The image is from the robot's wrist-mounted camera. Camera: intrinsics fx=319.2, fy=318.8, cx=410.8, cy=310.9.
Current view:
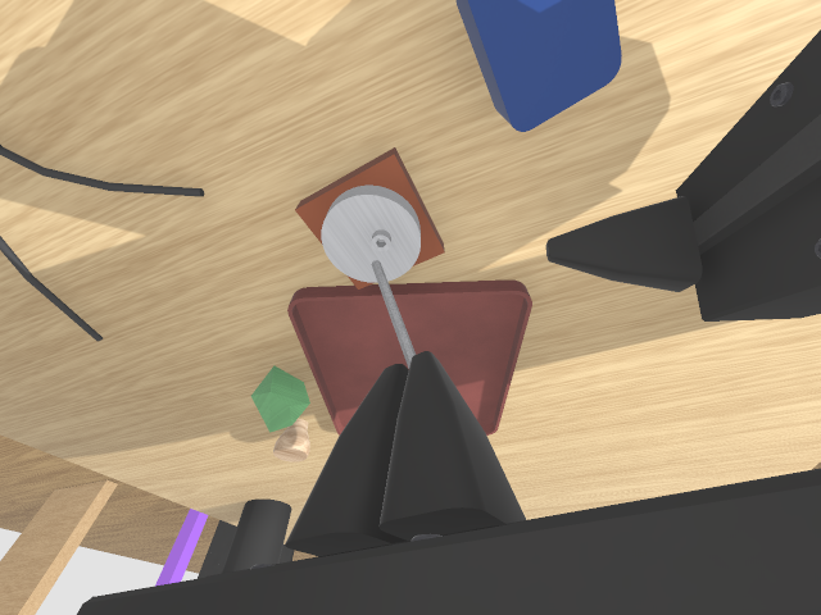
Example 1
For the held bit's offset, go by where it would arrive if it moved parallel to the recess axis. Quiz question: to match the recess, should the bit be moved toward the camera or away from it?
Toward it

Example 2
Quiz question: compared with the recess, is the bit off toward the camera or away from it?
Away from it

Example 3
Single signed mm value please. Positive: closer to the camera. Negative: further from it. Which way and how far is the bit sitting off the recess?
-2

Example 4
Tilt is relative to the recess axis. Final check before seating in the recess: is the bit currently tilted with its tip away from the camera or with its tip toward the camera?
It is tilted with its tip 6° toward the camera.

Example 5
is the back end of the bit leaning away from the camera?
yes

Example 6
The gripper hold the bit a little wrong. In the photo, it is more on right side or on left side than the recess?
Left side

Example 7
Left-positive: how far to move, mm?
-1 mm

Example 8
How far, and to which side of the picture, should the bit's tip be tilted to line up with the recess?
20° to the right

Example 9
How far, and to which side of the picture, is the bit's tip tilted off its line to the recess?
20° to the left
